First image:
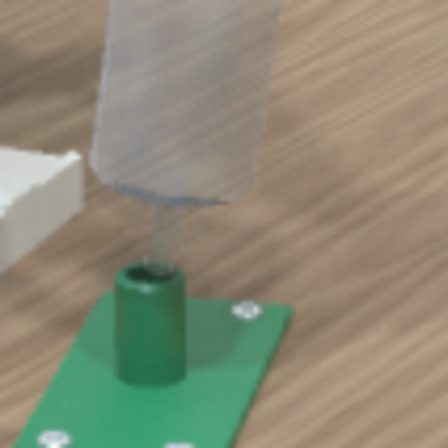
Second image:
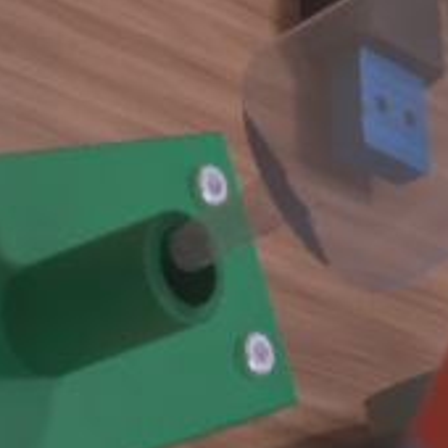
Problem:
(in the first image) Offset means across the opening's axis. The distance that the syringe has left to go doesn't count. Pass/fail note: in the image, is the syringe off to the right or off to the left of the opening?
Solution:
Off to the right
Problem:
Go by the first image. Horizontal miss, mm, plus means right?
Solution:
1.2 mm
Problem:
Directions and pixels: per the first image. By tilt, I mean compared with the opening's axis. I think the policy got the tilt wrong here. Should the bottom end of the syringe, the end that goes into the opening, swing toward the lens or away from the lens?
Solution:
toward
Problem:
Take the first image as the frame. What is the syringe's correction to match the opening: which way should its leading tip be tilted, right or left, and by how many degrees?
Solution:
Right, 7 degrees
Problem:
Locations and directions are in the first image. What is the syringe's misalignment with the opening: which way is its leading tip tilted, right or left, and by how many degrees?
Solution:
Left, 7 degrees
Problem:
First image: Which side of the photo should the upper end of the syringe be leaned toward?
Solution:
The left.
